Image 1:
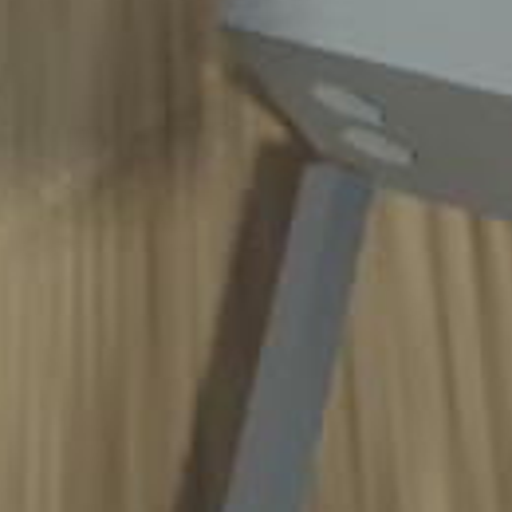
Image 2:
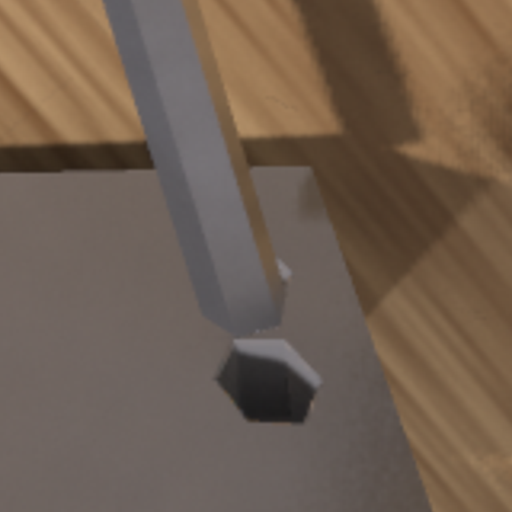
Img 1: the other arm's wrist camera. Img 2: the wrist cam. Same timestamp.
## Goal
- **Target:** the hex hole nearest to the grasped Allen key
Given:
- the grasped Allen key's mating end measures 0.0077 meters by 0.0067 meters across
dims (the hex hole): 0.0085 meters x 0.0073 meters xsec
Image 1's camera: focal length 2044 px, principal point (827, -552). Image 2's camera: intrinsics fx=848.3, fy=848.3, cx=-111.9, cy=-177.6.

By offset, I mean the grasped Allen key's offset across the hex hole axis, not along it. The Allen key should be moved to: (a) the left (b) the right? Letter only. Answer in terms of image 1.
a
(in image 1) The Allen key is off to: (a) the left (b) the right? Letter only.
b
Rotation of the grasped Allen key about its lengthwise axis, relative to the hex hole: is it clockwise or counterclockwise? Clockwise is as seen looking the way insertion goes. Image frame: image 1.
Counterclockwise
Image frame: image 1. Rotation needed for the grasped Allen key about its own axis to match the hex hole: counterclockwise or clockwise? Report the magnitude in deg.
Clockwise, 12.2°
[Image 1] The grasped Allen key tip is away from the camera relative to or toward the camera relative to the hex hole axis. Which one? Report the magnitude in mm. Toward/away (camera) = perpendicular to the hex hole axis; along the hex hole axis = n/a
Away, 2 mm
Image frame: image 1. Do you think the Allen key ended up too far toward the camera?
No
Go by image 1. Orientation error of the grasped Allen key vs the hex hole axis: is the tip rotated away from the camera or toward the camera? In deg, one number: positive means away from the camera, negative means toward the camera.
-3.7
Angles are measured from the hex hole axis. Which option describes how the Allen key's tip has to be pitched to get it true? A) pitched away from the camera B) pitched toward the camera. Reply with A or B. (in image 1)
A
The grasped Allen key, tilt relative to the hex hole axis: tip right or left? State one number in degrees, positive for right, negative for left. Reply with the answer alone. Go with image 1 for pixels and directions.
-10.9
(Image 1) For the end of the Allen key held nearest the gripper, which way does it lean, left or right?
right
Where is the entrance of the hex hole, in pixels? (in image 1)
(349, 103)
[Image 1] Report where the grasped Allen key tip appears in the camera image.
(342, 169)
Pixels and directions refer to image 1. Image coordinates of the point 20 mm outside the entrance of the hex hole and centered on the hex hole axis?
(259, 312)
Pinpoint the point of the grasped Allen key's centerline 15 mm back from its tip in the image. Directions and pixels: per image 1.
(304, 337)
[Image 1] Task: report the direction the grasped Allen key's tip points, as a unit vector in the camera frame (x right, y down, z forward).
[0.11, -0.85, 0.51]
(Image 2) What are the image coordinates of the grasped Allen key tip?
(245, 308)
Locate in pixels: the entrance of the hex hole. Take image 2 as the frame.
(267, 379)
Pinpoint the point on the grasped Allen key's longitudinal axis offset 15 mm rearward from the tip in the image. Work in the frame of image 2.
(199, 160)
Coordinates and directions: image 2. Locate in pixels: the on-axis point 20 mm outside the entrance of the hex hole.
(247, 198)
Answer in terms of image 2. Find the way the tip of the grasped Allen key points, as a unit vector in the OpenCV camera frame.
[0.32, 0.94, 0.12]
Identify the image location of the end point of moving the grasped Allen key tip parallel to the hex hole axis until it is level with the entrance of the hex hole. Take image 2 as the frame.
(250, 354)
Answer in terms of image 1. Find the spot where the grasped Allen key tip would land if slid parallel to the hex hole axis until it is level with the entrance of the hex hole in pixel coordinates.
(365, 115)
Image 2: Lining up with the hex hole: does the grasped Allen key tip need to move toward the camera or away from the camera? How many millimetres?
Toward, 2 mm
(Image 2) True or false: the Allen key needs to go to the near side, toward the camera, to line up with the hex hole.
True
